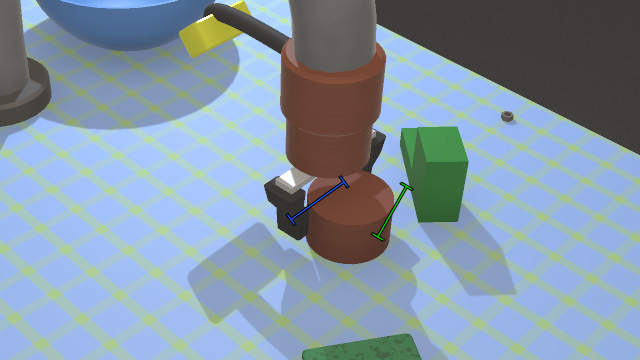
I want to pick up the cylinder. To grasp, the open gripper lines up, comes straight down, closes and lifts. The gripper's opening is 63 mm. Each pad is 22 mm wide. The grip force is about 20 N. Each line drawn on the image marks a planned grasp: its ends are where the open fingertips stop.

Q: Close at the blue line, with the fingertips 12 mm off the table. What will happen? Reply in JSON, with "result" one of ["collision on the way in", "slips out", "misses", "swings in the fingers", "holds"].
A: {"result": "slips out"}
